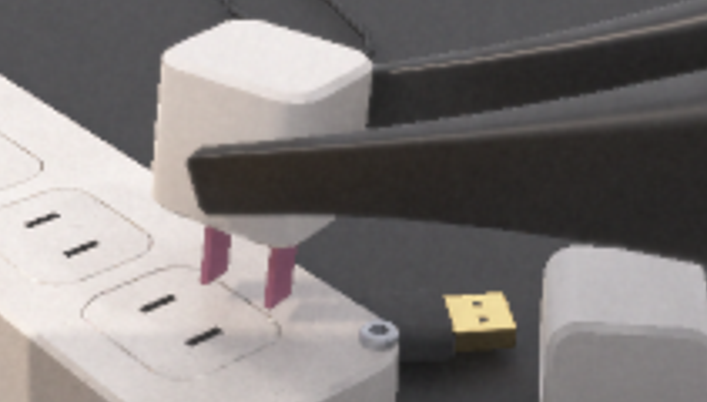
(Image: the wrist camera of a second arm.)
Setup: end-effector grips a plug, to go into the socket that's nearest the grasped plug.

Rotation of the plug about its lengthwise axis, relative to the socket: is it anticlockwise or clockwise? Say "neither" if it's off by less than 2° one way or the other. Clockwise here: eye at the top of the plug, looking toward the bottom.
Anticlockwise
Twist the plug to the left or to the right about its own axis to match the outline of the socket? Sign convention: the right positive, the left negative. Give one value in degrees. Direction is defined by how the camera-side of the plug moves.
-19
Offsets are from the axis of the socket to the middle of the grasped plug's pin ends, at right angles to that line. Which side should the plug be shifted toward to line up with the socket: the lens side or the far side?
the lens side
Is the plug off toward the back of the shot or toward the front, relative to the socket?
Toward the back
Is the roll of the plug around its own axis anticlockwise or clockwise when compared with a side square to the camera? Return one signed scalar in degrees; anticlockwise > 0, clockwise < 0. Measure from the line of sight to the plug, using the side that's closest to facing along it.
-30
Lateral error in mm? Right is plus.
10.6 mm
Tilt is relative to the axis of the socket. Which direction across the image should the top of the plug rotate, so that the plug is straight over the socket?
Left
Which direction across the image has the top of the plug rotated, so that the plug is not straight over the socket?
Right
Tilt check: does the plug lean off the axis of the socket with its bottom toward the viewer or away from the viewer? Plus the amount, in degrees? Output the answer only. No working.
4° toward
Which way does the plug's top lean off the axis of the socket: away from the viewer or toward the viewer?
Away
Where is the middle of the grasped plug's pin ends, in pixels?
(245, 290)
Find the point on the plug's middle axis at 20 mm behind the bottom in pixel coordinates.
(256, 181)
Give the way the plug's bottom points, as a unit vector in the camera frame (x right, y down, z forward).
[-0.12, 0.96, 0.25]
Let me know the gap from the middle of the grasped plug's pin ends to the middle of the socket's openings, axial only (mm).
2.1
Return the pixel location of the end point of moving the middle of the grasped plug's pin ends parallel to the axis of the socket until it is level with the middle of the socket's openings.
(245, 301)
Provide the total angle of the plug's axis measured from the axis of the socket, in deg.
6
